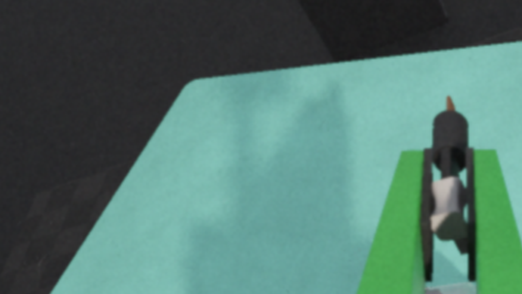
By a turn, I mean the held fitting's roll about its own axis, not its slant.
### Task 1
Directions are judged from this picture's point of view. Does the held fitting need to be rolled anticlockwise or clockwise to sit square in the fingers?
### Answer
Clockwise
